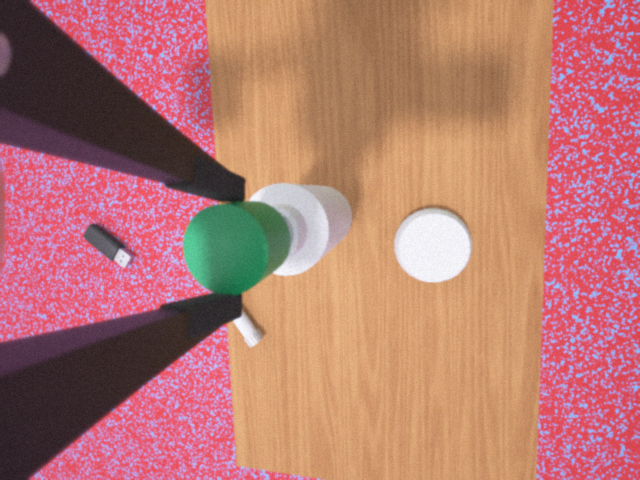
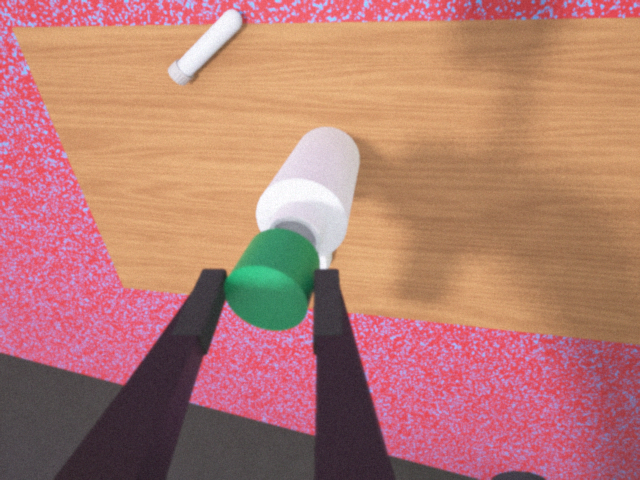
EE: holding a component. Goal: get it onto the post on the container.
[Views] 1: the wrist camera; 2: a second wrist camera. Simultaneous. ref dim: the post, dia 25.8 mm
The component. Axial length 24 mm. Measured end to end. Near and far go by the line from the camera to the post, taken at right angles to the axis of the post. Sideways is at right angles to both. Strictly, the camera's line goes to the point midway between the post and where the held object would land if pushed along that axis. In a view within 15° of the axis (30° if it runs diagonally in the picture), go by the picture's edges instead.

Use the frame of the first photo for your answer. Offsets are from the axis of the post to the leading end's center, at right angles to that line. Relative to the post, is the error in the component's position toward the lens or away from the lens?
Away from the lens
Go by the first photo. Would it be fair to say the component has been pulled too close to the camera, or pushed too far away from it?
pushed
